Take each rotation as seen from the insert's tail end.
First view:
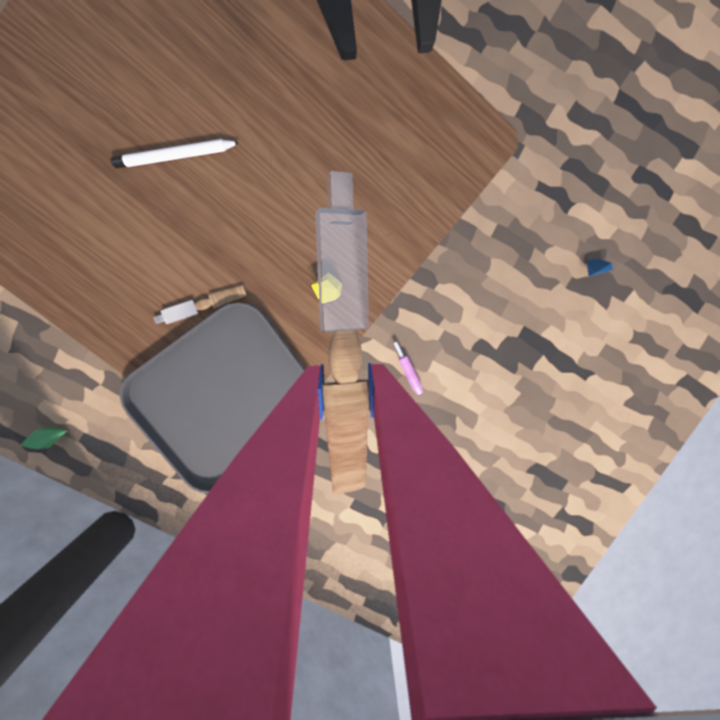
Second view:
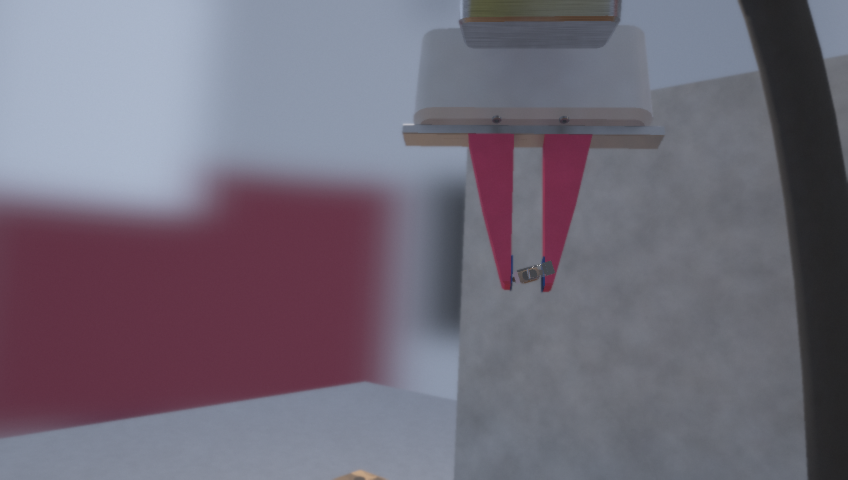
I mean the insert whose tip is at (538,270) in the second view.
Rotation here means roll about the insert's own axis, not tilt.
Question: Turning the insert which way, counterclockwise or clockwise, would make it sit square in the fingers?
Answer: Counterclockwise
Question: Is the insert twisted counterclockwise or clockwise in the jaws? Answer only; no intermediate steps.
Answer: Clockwise
